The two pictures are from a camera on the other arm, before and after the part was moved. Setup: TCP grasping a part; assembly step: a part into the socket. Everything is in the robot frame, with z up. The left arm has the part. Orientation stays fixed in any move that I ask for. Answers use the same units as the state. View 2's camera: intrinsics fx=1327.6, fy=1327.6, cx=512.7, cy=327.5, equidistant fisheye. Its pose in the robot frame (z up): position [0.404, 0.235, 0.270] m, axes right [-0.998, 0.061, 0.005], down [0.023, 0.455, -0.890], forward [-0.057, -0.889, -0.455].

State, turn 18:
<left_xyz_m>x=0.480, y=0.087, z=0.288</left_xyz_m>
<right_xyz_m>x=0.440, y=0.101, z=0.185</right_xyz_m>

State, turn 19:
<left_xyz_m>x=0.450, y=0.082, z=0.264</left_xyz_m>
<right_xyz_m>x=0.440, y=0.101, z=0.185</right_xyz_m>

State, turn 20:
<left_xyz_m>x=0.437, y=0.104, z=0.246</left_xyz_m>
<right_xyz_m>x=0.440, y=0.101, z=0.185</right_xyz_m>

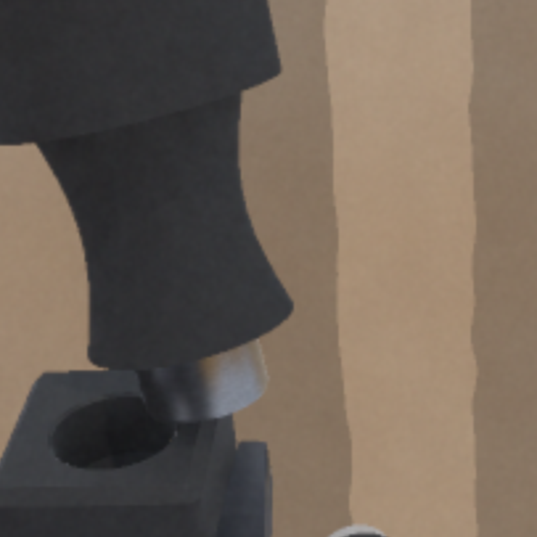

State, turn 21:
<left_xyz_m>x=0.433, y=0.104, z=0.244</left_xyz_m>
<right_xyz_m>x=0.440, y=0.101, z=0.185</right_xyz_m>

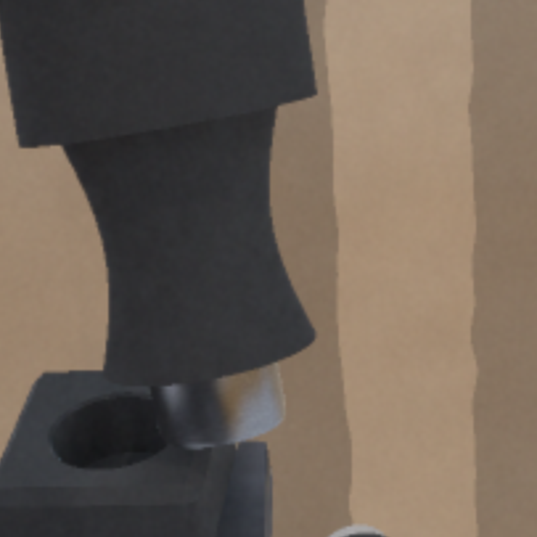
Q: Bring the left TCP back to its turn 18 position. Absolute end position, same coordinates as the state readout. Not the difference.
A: x=0.480, y=0.087, z=0.288
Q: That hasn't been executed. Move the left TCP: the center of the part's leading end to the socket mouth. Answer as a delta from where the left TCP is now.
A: x=0.013, y=-0.003, z=-0.002
